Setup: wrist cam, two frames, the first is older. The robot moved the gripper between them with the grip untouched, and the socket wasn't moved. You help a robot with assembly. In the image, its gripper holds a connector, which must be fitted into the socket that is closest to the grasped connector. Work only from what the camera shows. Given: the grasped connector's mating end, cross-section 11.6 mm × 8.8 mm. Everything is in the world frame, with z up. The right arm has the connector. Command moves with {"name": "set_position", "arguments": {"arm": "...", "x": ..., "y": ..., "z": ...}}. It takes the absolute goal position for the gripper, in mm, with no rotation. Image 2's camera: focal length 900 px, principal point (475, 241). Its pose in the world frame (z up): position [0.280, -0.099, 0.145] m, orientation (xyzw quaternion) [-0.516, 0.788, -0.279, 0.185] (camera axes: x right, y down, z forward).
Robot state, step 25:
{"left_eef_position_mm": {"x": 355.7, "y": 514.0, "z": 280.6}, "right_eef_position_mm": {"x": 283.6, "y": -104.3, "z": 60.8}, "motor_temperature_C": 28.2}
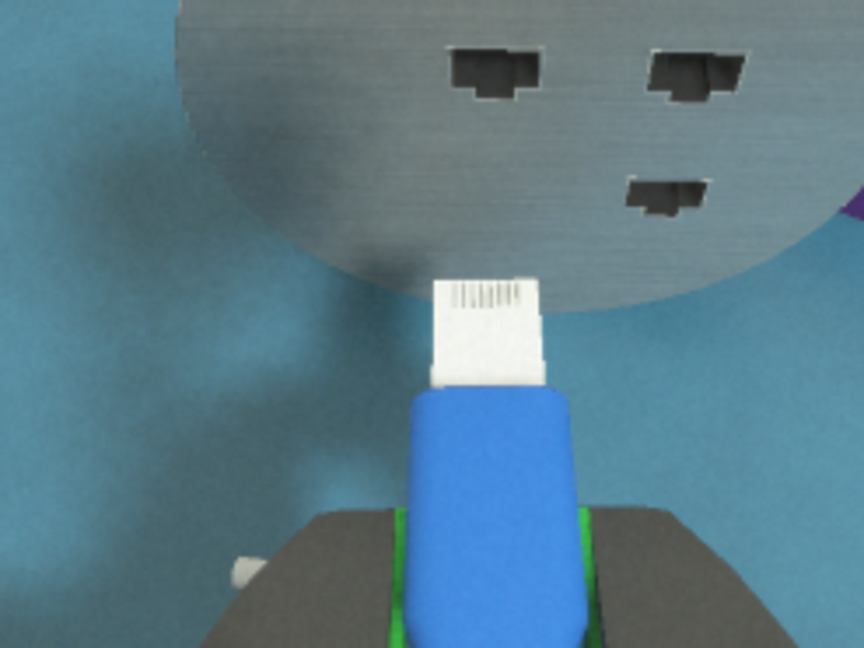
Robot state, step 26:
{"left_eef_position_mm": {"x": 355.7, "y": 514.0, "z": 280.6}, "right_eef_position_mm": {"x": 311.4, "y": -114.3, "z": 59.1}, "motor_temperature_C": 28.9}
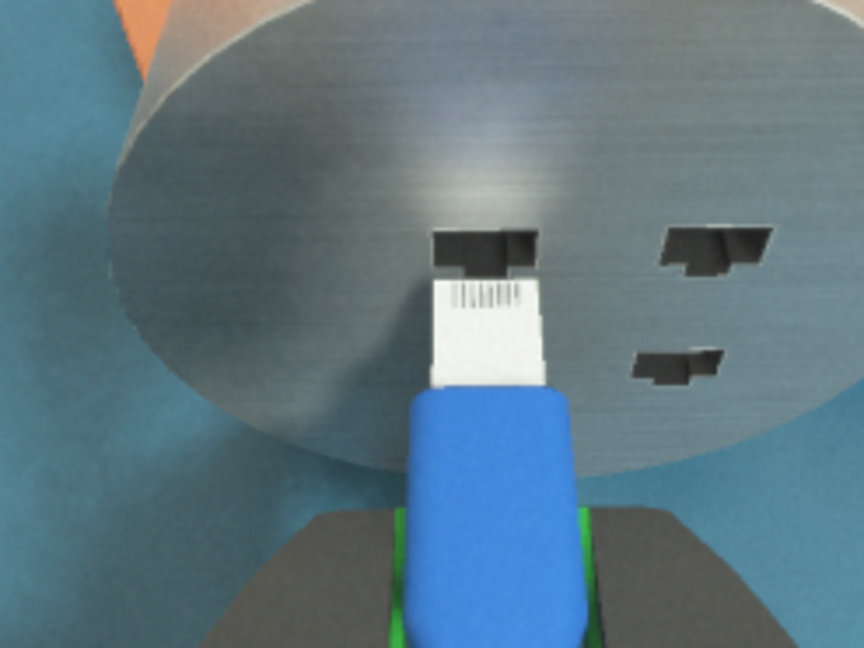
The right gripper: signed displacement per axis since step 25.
{"x": 27.8, "y": -10.0, "z": -1.7}
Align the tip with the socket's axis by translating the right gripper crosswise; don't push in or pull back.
{"name": "set_position", "arguments": {"arm": "right", "x": 311.4, "y": -114.4, "z": 62.8}}
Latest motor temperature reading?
28.9 C
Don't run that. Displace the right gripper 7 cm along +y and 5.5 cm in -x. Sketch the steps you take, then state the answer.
Now at {"x": 311.4, "y": -114.3, "z": 59.1}
Move by {"x": -55.0, "y": 70.0, "z": 0.0}
x: 311.4 - 55.0 = 256.4
y: -114.3 + 70.0 = -44.3
z: 59.1 + 0.0 = 59.1
So: {"name": "set_position", "arguments": {"arm": "right", "x": 256.4, "y": -44.3, "z": 59.1}}
